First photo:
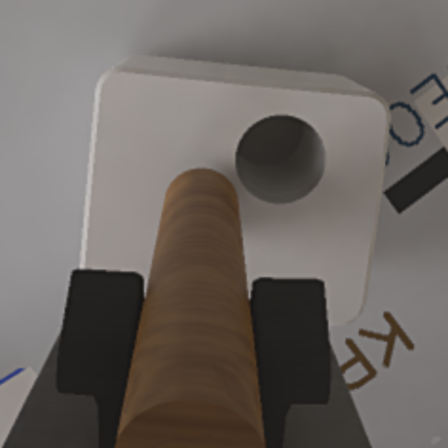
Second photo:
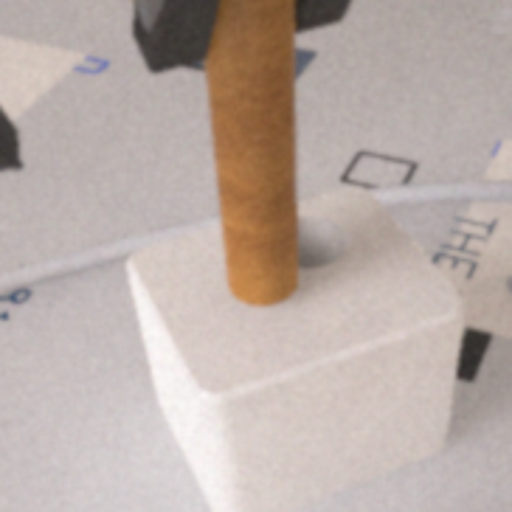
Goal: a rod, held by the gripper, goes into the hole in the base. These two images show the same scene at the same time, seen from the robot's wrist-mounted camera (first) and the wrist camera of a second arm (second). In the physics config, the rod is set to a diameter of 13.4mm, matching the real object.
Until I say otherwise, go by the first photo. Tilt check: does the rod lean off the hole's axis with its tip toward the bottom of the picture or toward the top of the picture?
up
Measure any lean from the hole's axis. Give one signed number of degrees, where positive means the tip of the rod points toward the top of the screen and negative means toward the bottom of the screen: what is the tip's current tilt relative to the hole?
3
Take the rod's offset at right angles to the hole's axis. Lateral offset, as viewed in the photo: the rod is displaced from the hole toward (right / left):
Left
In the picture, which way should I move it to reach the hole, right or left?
right
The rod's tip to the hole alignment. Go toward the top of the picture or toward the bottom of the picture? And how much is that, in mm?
up, 8 mm
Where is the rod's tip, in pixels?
(201, 203)
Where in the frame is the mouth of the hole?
(280, 159)
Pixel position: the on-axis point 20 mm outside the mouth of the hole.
(291, 181)
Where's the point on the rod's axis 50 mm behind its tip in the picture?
(196, 313)
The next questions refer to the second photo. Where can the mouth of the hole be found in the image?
(307, 241)
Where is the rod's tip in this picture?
(263, 281)
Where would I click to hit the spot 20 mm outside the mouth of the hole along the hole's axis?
(304, 151)
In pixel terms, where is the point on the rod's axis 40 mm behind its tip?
(251, 83)
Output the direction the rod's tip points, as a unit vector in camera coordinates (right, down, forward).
[-0.01, 0.59, 0.81]
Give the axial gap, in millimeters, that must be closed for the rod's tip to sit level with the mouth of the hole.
2 mm
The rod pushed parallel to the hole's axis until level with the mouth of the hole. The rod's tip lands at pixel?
(263, 288)
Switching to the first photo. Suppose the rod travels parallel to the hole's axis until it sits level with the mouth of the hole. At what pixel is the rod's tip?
(201, 201)
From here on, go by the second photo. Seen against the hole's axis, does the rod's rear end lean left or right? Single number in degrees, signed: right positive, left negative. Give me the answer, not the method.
1
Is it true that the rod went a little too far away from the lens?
No
